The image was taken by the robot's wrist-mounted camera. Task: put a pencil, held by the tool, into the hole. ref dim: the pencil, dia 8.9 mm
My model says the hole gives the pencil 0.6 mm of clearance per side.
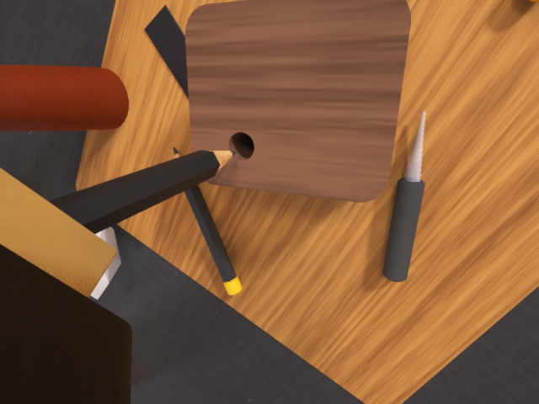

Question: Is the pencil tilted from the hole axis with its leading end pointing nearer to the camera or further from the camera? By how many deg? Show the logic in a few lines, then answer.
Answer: If it were straight, the pencil would be seen about 28° from end-on
It's seen about 33° from end-on
Its tail end leans 33 - 28 = 5° further from the camera, so its leading end points nearer to the camera
Answer: 5° nearer
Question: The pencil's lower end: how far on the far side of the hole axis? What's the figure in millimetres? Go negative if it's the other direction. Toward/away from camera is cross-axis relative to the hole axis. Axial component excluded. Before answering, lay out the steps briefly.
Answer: Leading end at (235, 152), hole at (241, 146)
Gap along the axis ≈ 4.8 mm
Pushed straight in, it lands at (241, 150)
Its miss has a component of 1.3 px further from the camera
Scale that way ≈ 2.5 px/mm
Offset = 1.3 / 2.5 = 0.5 mm
Answer: 0.5
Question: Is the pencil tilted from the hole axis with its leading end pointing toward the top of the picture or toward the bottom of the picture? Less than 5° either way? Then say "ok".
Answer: ok
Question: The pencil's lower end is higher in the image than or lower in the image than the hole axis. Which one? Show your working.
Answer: Leading end at (235, 152), hole at (241, 146)
Gap along the axis ≈ 4.8 mm
Pushed straight in, it lands at (241, 150)
Its miss has a component of 3.5 px toward the bottom of the picture
Scale that way ≈ 2.84 px/mm
Offset = 3.5 / 2.84 = 1.2 mm
Answer: Lower
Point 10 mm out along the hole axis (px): (228, 150)
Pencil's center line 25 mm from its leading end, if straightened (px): (194, 165)
